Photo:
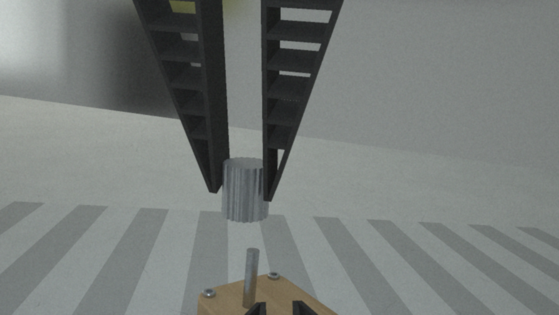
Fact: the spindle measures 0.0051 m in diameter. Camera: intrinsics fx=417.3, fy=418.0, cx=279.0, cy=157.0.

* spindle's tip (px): [253, 250]
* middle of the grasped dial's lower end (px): [245, 213]
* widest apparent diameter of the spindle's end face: 13 px
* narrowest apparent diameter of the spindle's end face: 5 px
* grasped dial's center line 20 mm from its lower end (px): [247, 163]
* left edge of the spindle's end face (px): [246, 249]
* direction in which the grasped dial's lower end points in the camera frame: [-0.06, 0.97, 0.23]
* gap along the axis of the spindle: 15.5 mm
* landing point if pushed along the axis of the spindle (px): [241, 251]
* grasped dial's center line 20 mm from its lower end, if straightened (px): [249, 163]
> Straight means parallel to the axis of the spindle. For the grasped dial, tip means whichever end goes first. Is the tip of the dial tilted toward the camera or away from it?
away
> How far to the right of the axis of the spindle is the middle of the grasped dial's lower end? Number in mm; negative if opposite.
-4.4
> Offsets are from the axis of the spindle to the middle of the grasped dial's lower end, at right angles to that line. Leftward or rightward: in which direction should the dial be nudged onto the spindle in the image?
Rightward
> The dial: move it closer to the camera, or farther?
Farther
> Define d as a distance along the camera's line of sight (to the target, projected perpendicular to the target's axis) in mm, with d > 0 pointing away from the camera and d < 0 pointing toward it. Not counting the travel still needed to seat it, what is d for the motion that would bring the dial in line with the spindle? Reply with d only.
2.0
